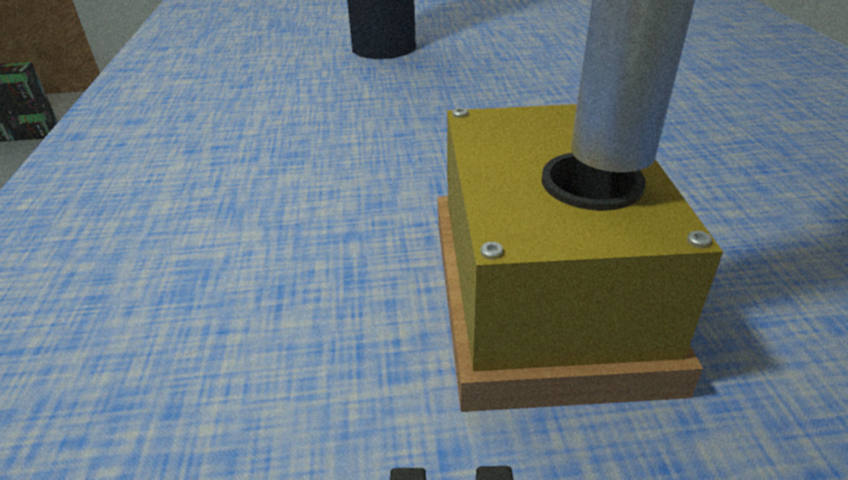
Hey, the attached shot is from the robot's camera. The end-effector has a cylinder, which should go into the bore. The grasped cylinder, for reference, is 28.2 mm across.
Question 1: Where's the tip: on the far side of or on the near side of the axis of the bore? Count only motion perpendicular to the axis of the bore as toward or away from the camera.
near side

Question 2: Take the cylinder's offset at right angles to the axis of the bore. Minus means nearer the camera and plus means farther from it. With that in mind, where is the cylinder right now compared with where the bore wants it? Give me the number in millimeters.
-3.5 mm

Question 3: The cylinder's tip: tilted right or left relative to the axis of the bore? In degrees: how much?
0 degrees

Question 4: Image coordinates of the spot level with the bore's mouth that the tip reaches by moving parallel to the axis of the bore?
[606, 183]

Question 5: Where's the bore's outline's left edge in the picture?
[550, 170]

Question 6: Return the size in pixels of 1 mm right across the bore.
2.9

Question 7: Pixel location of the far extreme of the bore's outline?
[597, 155]

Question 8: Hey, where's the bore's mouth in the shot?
[593, 176]

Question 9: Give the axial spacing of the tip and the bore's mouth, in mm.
13.1 mm

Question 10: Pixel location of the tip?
[612, 150]

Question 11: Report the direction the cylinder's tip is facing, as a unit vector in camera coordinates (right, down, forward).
[0.03, 0.79, 0.61]

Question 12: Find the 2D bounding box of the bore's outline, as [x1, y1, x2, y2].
[549, 155, 637, 199]
